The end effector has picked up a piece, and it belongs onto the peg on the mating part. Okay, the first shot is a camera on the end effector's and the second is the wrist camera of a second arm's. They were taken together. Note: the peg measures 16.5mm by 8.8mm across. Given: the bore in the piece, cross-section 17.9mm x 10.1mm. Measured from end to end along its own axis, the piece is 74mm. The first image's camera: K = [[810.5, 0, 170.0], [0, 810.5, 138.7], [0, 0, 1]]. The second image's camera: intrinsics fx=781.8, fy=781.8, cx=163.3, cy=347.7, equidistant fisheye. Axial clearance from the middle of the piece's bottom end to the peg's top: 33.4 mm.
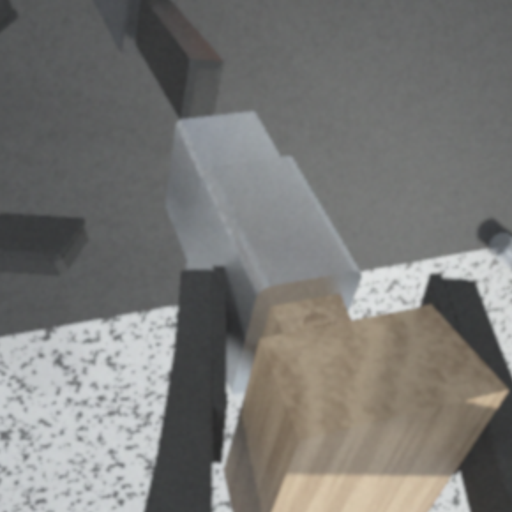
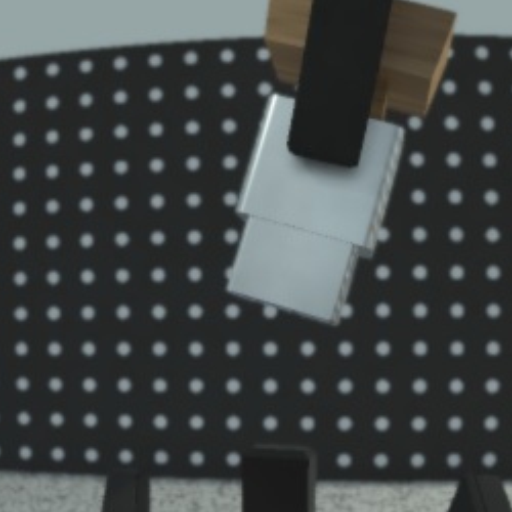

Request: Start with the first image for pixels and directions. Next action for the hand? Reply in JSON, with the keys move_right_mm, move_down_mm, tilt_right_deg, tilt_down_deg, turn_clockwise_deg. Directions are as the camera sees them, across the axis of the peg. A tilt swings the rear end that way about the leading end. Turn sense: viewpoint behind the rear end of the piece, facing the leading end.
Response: {"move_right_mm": 7.6, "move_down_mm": -1.7, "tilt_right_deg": -4, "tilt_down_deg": -17, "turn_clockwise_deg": 7}
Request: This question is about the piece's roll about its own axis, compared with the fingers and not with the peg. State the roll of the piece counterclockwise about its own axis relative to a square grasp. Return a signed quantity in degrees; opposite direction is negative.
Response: -5
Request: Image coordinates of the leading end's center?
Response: (209, 160)
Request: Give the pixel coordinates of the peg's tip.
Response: (203, 93)
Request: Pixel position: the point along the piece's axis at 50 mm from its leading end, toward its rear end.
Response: (303, 357)
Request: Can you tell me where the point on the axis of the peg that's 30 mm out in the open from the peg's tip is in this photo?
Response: (239, 143)
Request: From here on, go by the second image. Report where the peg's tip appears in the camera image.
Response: (279, 447)
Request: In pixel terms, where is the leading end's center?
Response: (283, 309)
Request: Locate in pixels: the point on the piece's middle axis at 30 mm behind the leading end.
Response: (320, 184)
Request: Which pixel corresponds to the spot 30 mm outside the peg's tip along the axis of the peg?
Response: (279, 322)
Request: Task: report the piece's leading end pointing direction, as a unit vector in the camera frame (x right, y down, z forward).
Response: [-0.29, 0.96, 0.06]
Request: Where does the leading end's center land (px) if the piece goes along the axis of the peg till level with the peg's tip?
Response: (283, 453)
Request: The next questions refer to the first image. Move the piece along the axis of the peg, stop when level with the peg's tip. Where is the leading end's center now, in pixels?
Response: (174, 102)
